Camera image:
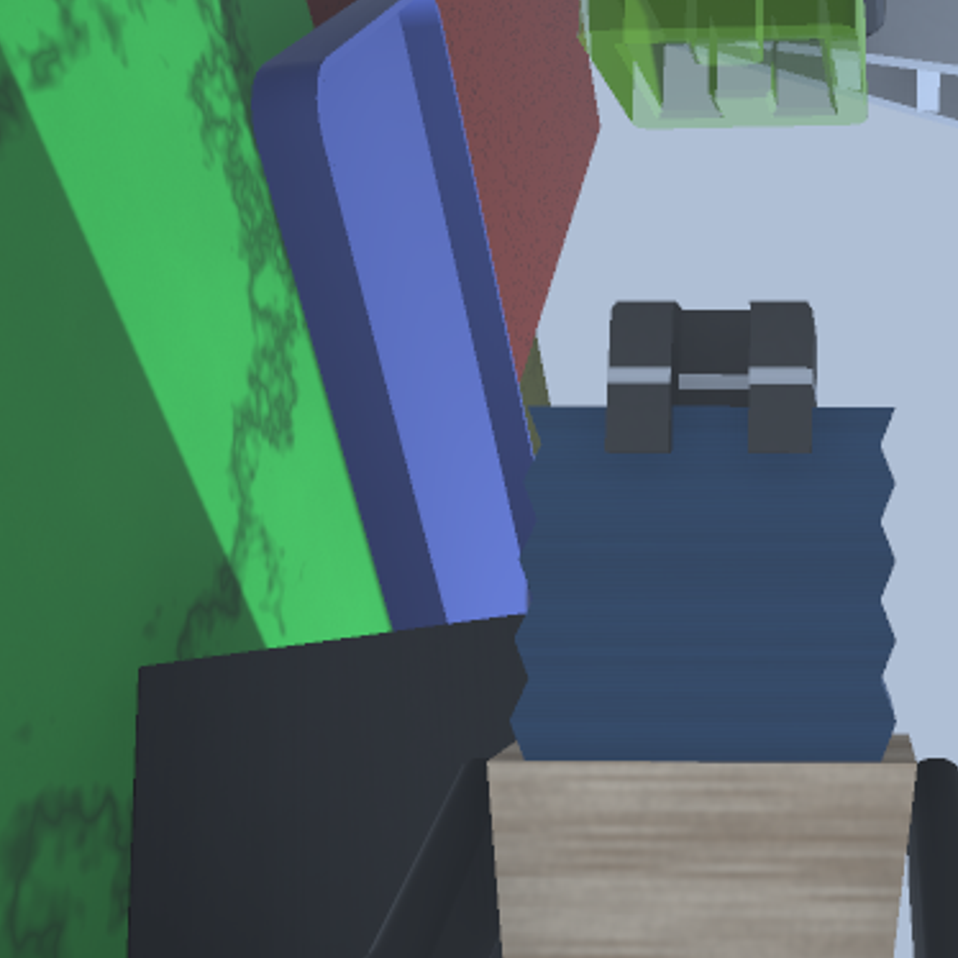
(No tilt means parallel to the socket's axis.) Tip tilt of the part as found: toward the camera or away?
As found, the tip is tilted 2.7° toward the camera.
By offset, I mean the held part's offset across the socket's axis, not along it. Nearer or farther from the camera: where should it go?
nearer
